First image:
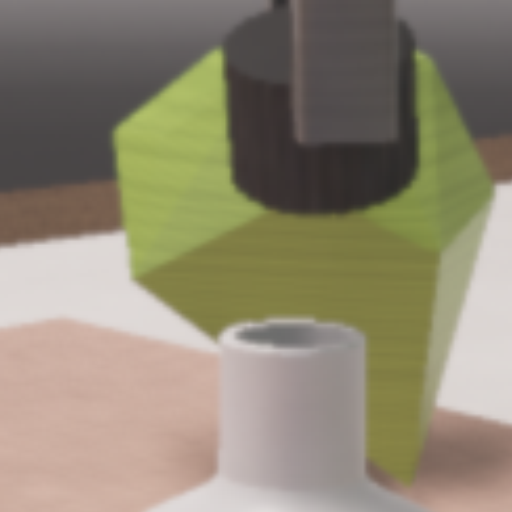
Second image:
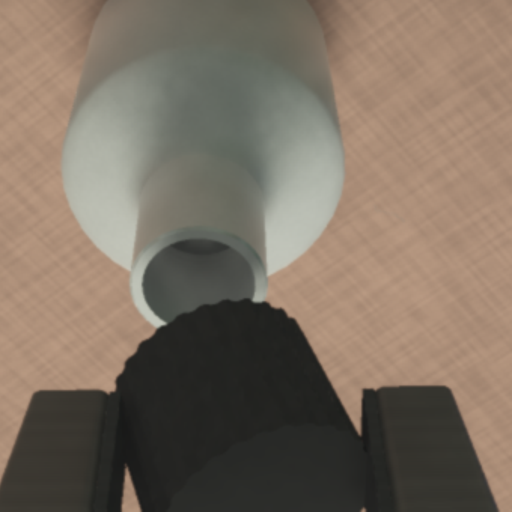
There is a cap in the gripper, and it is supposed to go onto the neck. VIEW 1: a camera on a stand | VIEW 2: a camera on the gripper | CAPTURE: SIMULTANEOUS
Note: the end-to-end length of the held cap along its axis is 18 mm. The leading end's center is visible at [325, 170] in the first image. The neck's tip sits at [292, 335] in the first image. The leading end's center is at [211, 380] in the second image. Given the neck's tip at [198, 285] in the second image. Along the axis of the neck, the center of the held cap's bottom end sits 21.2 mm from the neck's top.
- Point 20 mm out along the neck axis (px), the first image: [293, 177]
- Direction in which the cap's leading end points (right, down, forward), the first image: [0.07, 0.89, 0.45]
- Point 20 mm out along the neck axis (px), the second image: [194, 398]
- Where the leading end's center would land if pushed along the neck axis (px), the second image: [213, 262]
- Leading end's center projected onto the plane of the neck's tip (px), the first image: [324, 338]
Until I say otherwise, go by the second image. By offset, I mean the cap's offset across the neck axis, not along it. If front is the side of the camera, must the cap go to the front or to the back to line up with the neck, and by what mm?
To the back, 3.8 mm.
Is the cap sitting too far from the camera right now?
No
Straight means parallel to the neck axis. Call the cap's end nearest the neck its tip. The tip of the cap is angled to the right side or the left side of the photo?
It is angled to the left side.
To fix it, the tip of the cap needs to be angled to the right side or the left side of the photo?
It needs to be angled to the right side.
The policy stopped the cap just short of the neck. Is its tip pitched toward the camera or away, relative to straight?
Its tip is pitched toward the camera.
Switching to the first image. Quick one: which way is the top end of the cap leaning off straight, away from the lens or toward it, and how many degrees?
Toward the lens, 20°
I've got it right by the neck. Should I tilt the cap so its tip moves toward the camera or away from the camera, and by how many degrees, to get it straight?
Tip toward the camera, 20°
